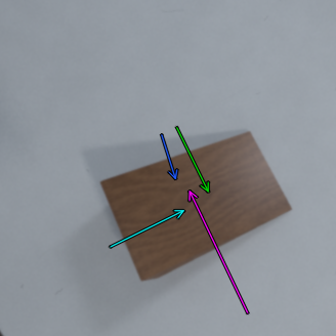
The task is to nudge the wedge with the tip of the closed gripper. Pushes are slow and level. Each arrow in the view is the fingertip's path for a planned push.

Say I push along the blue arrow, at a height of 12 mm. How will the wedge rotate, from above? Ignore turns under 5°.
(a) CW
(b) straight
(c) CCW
b
